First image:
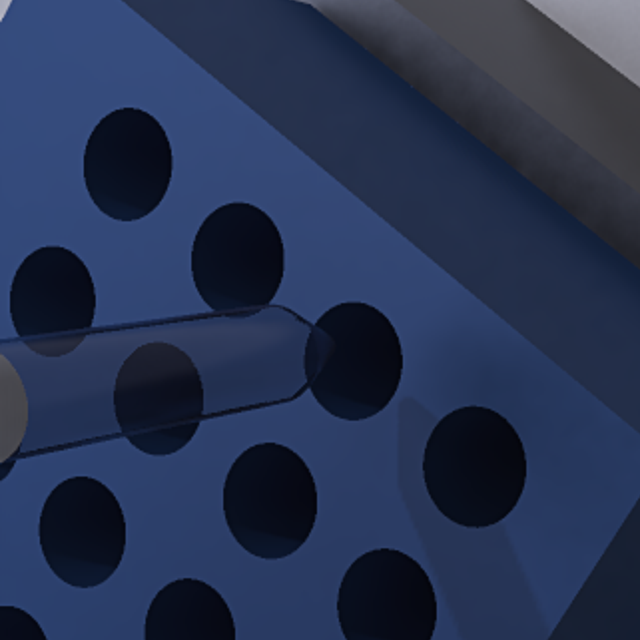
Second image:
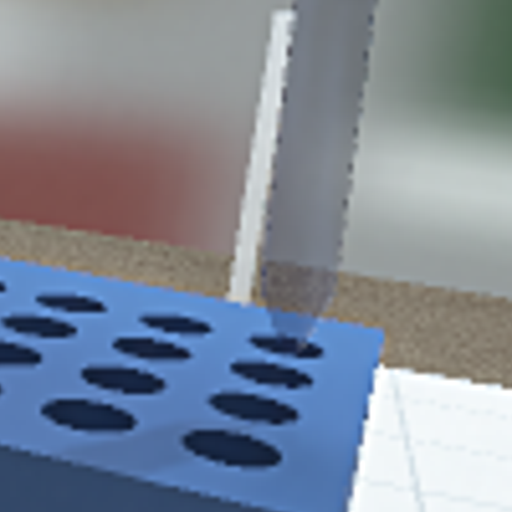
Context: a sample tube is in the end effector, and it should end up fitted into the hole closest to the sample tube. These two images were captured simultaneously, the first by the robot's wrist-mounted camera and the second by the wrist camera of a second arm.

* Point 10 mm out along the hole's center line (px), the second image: (267, 328)
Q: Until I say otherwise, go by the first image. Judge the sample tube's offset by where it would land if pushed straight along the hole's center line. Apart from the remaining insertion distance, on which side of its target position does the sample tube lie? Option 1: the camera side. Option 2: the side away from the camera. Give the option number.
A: 1
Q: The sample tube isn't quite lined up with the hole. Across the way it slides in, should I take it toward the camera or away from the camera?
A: away
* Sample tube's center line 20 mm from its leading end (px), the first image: (179, 370)
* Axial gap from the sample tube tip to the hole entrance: 8 mm
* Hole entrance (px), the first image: (352, 361)
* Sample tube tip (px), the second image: (289, 350)
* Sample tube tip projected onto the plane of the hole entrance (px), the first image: (384, 346)
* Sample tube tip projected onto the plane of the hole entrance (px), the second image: (277, 418)
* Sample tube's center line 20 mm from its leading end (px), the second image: (310, 184)
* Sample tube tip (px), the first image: (325, 345)
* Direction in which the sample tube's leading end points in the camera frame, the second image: [-0.02, 0.94, 0.34]
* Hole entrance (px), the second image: (253, 407)
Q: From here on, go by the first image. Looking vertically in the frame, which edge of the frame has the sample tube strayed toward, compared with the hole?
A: The top edge
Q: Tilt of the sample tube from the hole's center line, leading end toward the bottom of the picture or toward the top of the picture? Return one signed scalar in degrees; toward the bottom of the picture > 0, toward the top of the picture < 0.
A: -6
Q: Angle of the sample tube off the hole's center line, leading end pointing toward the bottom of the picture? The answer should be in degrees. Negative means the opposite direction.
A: -6
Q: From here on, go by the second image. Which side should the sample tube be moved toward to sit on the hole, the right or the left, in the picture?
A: left
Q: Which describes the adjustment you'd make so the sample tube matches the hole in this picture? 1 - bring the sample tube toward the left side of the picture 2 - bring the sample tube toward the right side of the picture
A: 1
